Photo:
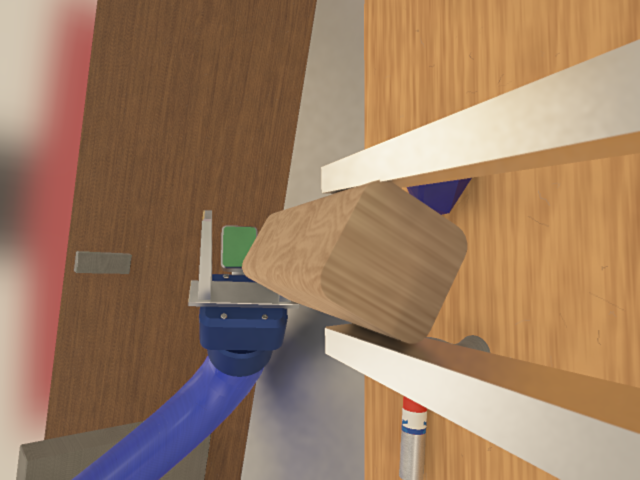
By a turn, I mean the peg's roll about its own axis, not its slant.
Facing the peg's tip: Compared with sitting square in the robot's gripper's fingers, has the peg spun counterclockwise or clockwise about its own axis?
Counterclockwise
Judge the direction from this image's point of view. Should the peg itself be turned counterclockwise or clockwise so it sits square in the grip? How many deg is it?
31 degrees counterclockwise
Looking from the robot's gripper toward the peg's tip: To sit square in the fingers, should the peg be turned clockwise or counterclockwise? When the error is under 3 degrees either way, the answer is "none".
Counterclockwise
